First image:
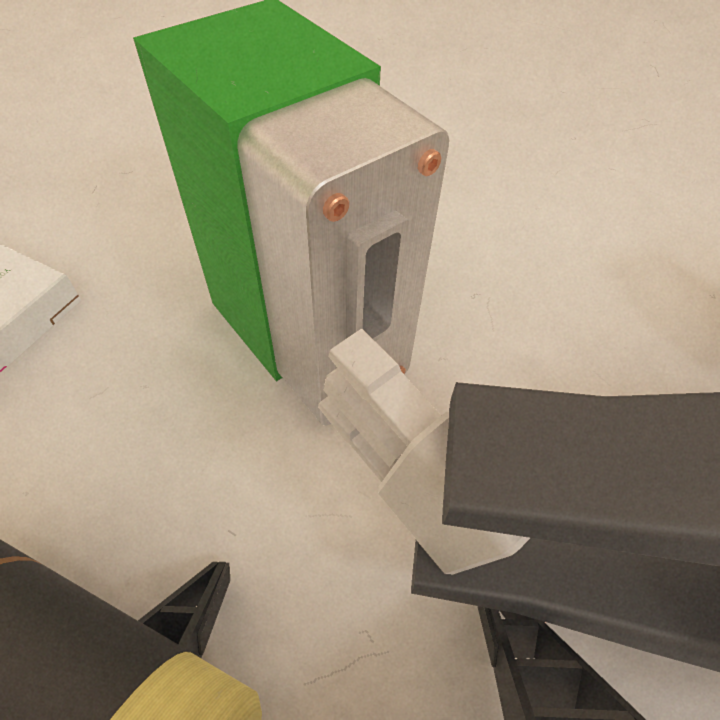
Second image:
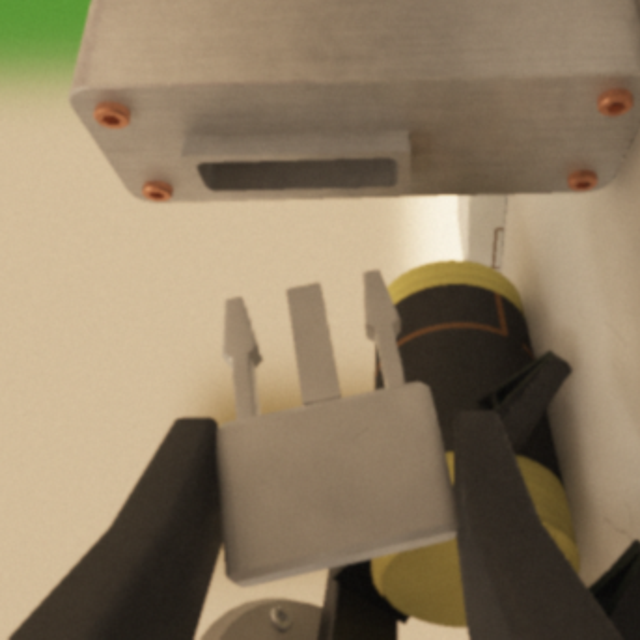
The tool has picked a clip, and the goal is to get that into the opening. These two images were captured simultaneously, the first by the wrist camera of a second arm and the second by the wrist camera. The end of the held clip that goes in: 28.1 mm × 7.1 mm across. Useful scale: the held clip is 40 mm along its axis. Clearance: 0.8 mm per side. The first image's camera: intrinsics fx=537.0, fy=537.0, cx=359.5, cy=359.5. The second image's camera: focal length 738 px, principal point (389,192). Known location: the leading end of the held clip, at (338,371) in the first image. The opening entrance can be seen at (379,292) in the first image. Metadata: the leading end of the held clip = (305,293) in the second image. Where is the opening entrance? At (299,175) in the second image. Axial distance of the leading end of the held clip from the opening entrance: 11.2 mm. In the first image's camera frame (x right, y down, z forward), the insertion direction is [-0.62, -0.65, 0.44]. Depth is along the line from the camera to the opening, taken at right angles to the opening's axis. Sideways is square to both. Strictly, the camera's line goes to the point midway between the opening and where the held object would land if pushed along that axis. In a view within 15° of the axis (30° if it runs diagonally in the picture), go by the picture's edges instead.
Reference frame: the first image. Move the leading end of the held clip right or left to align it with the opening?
right

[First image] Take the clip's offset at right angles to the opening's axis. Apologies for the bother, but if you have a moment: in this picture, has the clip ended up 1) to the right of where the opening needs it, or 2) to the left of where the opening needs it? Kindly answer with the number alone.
2

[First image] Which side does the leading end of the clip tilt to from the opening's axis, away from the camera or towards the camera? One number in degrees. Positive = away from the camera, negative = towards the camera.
-11

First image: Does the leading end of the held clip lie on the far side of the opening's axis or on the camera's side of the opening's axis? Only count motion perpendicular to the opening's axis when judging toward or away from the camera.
camera's side

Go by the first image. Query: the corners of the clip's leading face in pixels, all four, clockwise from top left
(329,350), (362,327), (344,388), (317,407)

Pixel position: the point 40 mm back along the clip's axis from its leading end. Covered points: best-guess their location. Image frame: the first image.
(491,547)

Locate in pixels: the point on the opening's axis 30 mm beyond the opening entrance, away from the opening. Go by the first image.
(482,390)

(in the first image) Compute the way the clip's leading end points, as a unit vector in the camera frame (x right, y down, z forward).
[-0.64, -0.72, 0.26]

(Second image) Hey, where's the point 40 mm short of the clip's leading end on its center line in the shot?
(347,556)

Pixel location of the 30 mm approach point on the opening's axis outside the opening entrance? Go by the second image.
(290,374)

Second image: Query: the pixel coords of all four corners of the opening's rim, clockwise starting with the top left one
(193,162), (398,157), (398,187), (207,191)

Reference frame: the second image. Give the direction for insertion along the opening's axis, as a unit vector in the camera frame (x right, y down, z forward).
[-0.02, -0.87, 0.49]

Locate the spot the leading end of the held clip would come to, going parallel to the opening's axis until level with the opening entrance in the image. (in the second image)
(307,231)

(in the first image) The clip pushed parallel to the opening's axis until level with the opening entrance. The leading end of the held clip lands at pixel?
(303,333)

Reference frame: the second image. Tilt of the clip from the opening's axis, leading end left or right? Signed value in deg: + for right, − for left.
-10

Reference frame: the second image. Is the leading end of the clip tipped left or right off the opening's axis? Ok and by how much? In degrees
left, 10°

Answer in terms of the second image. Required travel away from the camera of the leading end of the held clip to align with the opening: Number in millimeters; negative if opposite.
-19

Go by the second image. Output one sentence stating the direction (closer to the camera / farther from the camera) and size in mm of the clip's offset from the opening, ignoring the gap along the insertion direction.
The clip is 19 mm farther from the camera.
